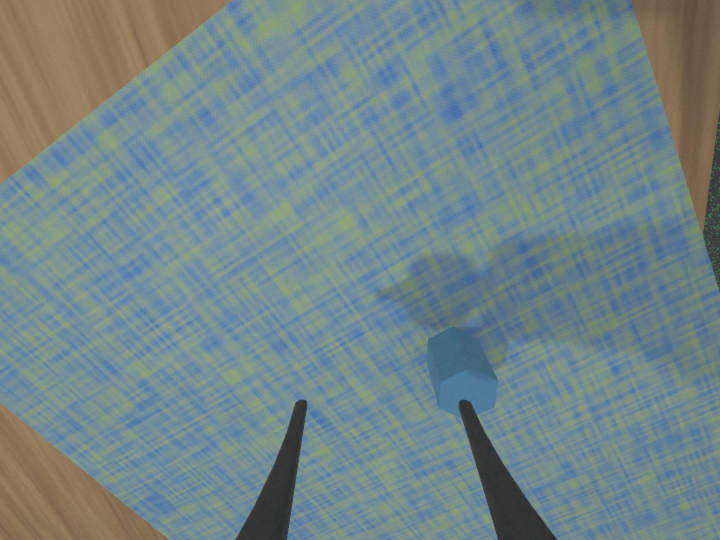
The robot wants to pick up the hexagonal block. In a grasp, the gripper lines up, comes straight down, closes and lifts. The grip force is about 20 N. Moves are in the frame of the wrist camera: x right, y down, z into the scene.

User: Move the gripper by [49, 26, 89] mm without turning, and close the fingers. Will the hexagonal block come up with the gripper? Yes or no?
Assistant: No
